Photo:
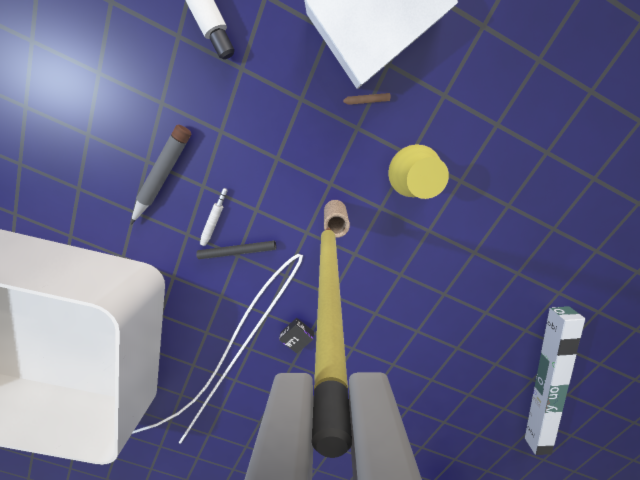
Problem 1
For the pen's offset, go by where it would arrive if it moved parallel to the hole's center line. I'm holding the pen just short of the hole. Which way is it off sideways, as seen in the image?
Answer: Left.
